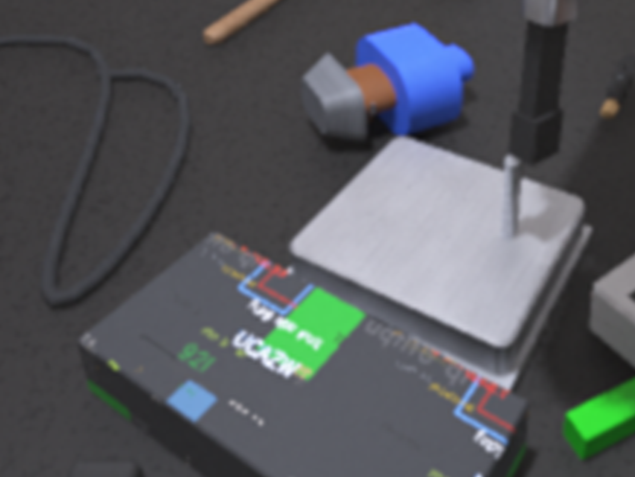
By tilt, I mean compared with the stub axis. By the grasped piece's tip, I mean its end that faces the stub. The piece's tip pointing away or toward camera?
toward

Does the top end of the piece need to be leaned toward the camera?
Yes

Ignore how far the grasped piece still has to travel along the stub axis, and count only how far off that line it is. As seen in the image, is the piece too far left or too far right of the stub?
Too far right

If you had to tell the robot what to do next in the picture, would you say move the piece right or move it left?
I'd say move it left.

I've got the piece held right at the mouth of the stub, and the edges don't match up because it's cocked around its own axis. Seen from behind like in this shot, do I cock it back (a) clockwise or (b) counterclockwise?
b

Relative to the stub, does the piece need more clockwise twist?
No.
